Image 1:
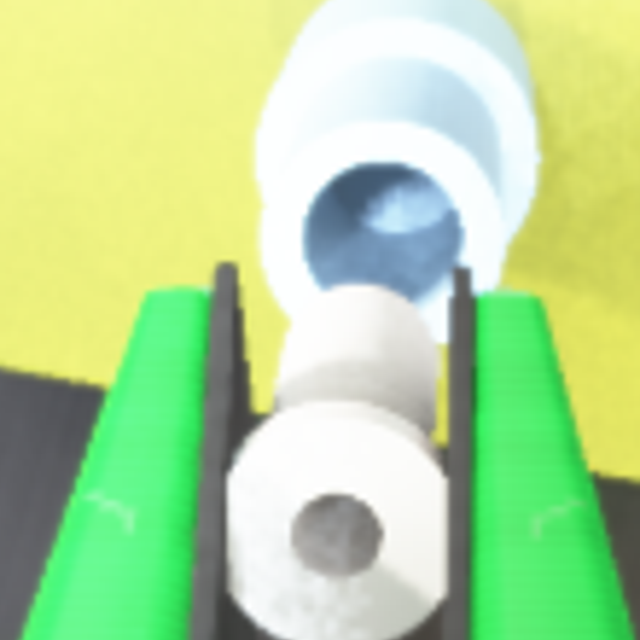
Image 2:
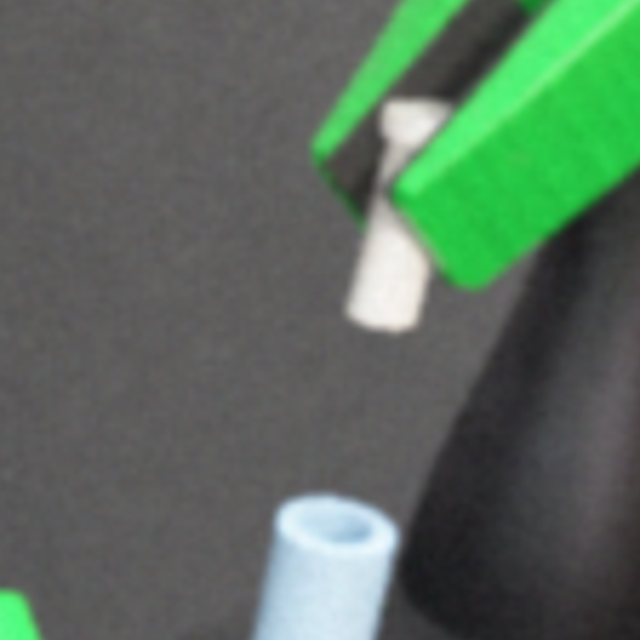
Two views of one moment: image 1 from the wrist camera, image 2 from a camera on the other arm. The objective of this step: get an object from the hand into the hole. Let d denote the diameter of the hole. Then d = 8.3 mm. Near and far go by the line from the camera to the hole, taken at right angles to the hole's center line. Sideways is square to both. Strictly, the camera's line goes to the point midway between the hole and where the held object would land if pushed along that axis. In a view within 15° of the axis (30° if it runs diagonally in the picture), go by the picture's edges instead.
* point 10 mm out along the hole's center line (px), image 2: x=353, y=444
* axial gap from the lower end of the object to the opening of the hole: 25 mm
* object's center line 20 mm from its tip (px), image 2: x=429, y=124
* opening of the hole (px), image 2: x=336, y=526
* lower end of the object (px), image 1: x=361, y=359
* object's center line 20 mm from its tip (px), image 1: x=338, y=525

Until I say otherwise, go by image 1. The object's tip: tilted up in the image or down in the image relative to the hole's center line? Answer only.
up
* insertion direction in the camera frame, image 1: [0.02, -0.24, 0.97]
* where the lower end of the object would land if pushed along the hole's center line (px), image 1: x=382, y=239
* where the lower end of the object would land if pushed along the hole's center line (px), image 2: x=335, y=526
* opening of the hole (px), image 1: x=382, y=240
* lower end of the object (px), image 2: x=380, y=314
